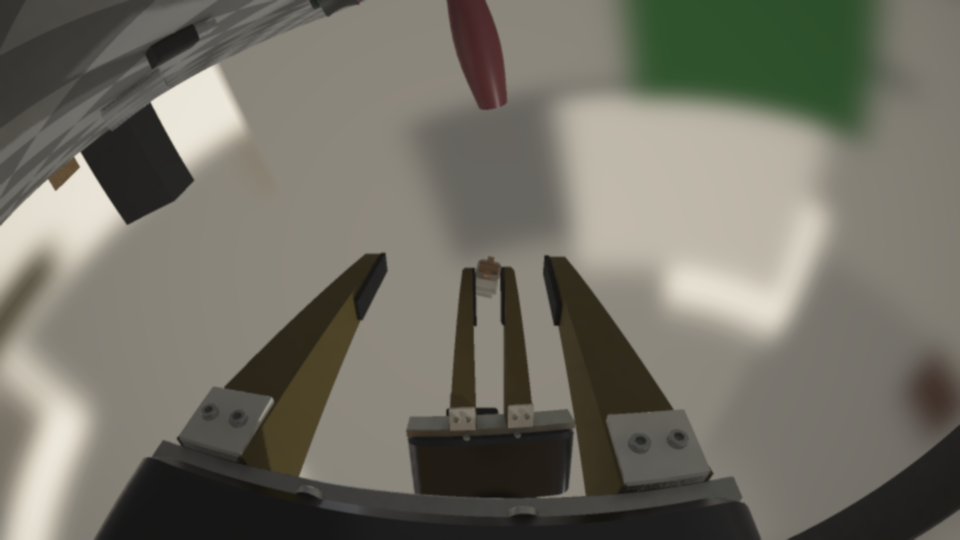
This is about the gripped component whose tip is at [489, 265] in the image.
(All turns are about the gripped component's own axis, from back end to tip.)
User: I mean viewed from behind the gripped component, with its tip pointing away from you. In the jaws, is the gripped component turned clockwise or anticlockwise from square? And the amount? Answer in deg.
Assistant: anticlockwise, 14°
